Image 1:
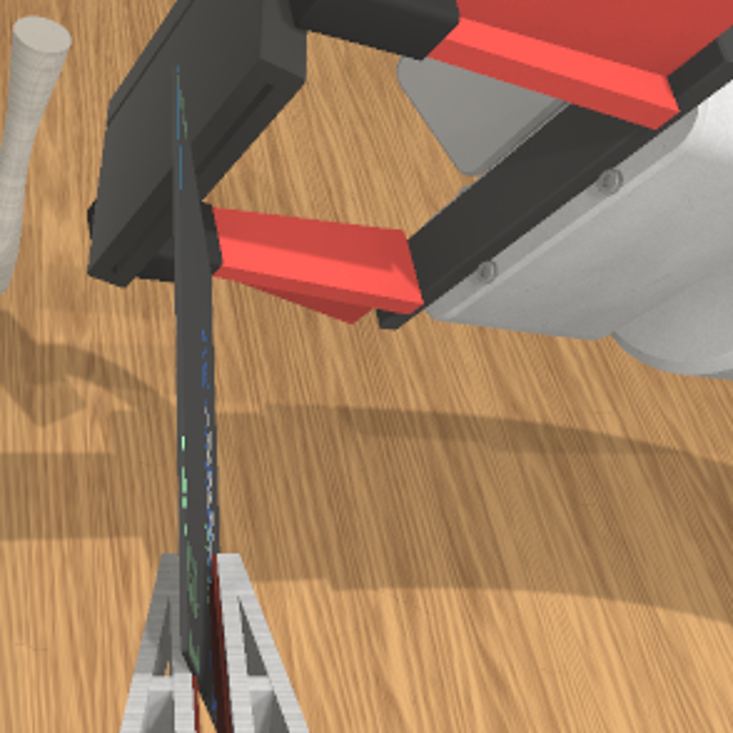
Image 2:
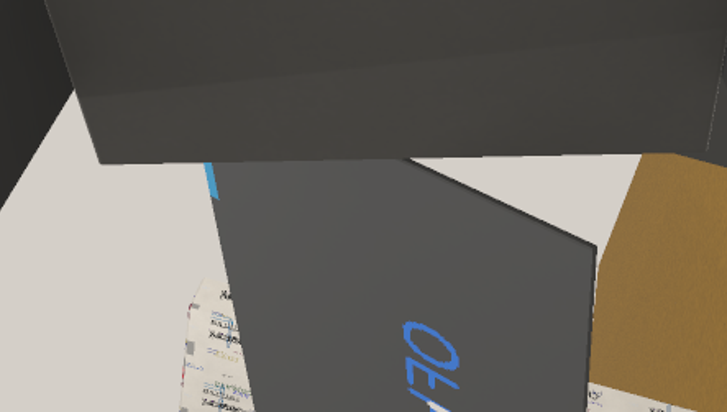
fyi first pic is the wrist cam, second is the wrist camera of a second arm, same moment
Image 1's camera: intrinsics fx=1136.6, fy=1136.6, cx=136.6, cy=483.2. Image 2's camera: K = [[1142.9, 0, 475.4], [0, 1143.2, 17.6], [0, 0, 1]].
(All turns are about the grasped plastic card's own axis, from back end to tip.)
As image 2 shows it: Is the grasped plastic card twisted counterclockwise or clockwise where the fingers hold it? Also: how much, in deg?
Clockwise, 9°

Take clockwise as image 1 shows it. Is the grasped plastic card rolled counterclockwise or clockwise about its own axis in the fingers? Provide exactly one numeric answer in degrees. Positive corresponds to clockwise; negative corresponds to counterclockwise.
-9

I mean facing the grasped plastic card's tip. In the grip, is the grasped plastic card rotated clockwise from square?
Yes

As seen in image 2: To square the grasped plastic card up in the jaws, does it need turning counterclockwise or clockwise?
Counterclockwise
